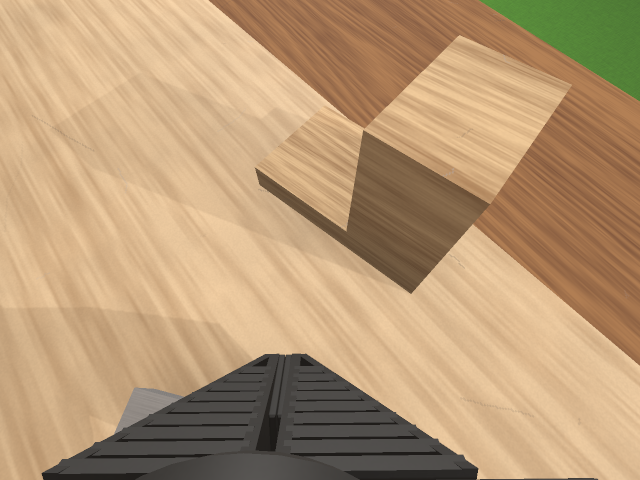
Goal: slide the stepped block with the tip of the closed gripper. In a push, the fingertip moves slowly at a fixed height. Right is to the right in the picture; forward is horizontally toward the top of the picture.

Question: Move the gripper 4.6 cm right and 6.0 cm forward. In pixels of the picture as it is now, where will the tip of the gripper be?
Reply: (408, 208)

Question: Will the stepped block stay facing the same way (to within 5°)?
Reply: No.
